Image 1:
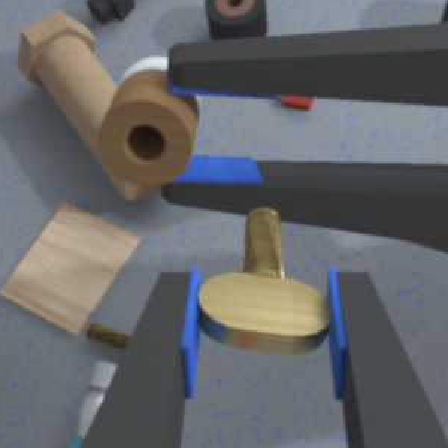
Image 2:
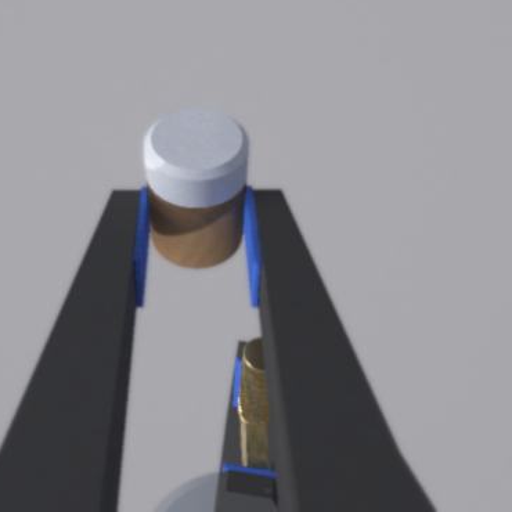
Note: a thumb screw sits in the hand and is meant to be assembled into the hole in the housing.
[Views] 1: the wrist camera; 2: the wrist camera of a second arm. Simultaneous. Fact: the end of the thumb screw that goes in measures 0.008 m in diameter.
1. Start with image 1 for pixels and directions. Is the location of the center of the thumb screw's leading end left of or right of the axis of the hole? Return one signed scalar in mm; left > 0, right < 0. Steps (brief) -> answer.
Leading end at (263, 222), hole at (145, 145)
Gap along the axis ≈ 4.3 mm
Pushed straight in, it lands at (263, 213)
Its miss has a component of 126.0 px right
Scale that way ≈ 4.55 px/mm
Offset = 126.0 / 4.55 = 27.7 mm
=> -27.7

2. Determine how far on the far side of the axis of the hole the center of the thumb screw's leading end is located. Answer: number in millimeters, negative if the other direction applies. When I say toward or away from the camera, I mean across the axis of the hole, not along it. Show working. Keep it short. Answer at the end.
Image 1: leading end at (263, 222), hole at (145, 145)
Image 2: leading end at (262, 353), hole at (197, 233)
Let g be the gap along the axis, d the offset away from image 1's camera, and s the offset to the right in image 1
s ≈ 27.7 mm
In image 1 it looks 7.8 mm out along the axis: 0.43 g + 0.88 d - 0.18 s = 7.8
In image 2 it looks 23.8 mm out along the axis: 0.64 g - 0.01 d + 0.77 s = 23.8
Solving: g = 4.1 mm, d = 12.5 mm
=> +12.5
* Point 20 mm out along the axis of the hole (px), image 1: (131, 188)
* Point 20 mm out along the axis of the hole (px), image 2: (197, 286)
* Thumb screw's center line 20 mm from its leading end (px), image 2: (256, 400)
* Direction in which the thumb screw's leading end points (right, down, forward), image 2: [-0.02, -0.70, -0.71]
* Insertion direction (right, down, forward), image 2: [-0.02, -0.70, -0.71]
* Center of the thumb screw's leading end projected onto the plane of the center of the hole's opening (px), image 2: (264, 342)

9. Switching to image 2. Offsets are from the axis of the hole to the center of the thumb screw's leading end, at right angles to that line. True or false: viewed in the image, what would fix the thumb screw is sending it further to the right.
False
